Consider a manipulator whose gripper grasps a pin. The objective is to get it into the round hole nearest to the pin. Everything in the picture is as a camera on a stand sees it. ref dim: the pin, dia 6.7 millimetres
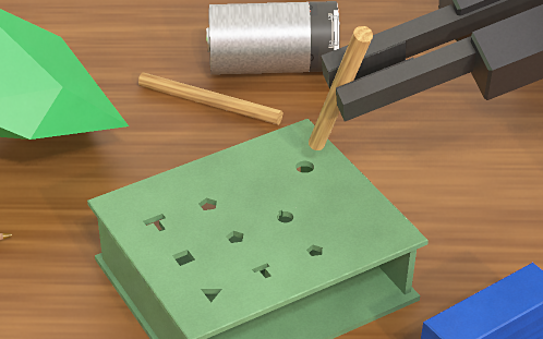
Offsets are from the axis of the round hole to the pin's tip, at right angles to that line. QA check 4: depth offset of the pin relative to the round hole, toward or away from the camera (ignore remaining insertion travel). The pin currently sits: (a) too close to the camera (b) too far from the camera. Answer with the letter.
b
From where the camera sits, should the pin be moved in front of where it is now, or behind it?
in front
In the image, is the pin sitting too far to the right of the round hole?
Yes
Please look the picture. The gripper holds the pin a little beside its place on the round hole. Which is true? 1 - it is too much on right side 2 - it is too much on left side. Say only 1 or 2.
1
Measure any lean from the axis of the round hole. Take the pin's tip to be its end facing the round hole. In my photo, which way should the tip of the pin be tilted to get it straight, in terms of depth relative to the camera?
Toward the camera
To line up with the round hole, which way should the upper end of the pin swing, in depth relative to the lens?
Away from the lens
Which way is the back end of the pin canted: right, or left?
It's canted right.
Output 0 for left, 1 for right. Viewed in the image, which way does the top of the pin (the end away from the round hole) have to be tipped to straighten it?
0
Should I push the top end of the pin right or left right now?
Left
